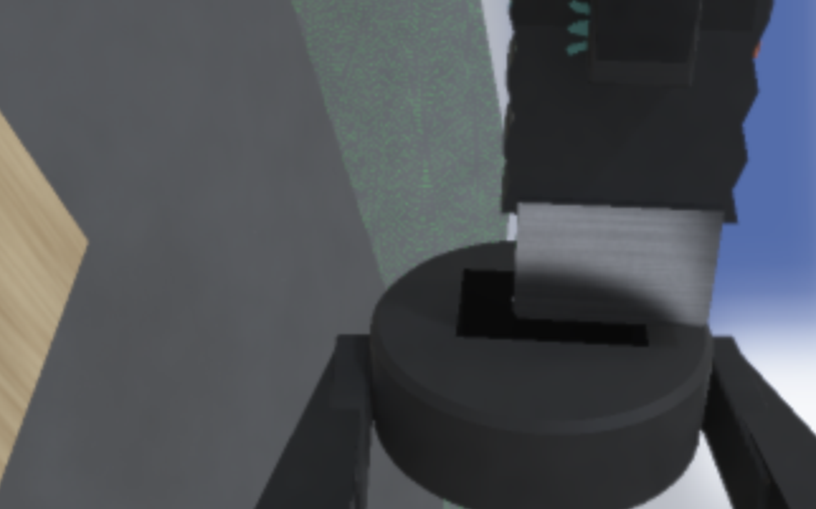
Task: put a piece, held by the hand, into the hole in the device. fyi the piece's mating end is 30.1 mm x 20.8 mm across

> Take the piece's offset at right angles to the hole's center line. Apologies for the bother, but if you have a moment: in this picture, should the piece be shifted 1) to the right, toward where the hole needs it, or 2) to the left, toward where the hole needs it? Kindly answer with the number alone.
2
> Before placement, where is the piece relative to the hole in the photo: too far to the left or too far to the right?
It's too far to the right.
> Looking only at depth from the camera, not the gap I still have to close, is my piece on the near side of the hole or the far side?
It's on the near side.
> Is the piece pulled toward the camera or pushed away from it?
pulled
